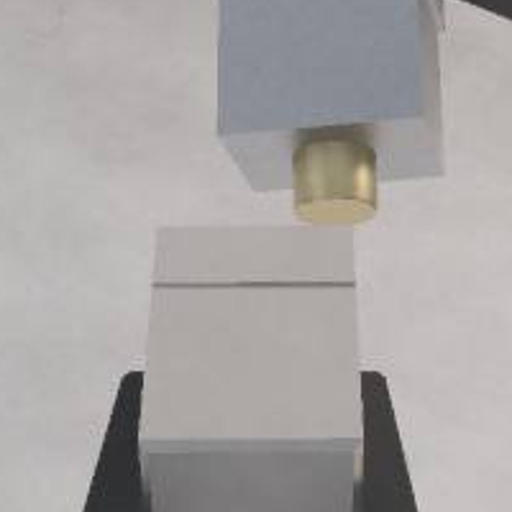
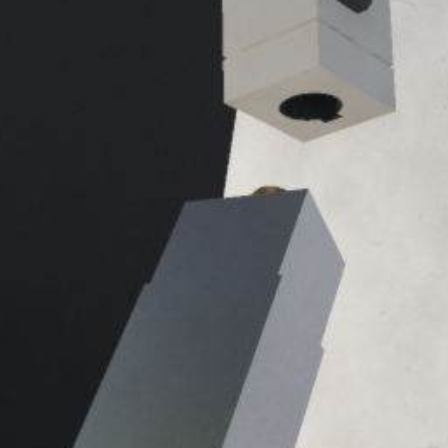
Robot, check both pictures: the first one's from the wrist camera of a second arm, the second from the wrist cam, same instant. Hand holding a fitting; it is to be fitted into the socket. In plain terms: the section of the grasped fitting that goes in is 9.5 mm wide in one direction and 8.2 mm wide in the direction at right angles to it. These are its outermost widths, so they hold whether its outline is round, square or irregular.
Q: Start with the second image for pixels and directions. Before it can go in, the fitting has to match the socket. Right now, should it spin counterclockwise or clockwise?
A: counterclockwise

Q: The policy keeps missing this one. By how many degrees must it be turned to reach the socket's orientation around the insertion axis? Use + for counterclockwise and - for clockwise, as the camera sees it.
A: 12.5°

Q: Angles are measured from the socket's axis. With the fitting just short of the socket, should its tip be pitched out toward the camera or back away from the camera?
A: Out toward the camera

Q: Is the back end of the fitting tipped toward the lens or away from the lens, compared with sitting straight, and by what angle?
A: Toward the lens, 23.1°

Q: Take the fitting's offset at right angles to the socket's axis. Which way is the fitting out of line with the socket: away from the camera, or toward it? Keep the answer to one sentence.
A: It is out of line away from the camera.

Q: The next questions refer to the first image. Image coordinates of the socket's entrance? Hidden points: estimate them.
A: [256, 306]

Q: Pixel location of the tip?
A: [335, 213]

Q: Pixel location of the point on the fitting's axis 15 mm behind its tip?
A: [332, 71]

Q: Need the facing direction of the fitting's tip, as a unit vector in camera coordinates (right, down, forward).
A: [0.01, 0.90, -0.45]

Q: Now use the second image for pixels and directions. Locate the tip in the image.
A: [275, 204]

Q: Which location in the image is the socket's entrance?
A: [310, 107]

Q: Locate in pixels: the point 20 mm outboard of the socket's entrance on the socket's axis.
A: [315, 236]

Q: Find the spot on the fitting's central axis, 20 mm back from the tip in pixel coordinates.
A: [238, 306]

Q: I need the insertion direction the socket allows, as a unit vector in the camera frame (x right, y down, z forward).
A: [0.00, -0.97, 0.26]

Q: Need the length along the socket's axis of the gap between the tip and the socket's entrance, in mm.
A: 13

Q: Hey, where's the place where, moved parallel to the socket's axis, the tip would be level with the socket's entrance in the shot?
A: [273, 123]

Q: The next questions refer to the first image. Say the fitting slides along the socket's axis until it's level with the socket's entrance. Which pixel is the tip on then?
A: [339, 312]
